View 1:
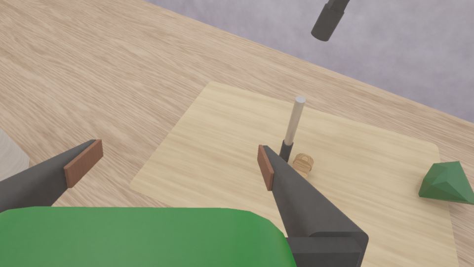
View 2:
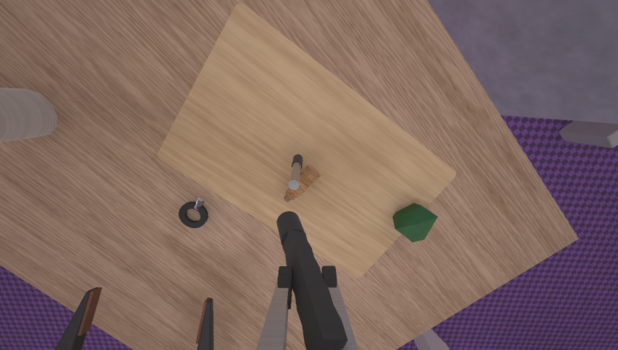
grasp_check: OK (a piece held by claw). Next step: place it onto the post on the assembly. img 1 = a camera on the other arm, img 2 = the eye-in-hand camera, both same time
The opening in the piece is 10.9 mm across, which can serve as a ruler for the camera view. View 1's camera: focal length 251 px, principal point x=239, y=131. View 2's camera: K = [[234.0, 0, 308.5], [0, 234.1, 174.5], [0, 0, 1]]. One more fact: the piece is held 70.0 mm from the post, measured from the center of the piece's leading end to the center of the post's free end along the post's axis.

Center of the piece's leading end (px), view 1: x=319, y=36
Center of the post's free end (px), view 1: x=300, y=99
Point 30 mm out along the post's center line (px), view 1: x=307, y=75
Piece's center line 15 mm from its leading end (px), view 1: x=329, y=18
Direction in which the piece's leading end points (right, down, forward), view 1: [-0.28, 0.65, 0.71]
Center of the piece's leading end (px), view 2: x=287, y=221
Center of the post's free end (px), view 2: x=293, y=185
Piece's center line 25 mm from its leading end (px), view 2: x=294, y=242
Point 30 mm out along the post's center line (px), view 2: x=291, y=196
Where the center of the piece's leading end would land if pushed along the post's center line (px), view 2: x=293, y=186
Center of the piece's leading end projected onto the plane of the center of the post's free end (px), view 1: x=300, y=100

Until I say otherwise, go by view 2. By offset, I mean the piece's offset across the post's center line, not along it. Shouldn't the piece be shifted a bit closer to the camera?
Yes

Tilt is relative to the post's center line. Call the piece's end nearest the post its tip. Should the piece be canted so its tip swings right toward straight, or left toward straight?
Right

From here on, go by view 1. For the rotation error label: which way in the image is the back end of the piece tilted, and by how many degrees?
Right, 13°
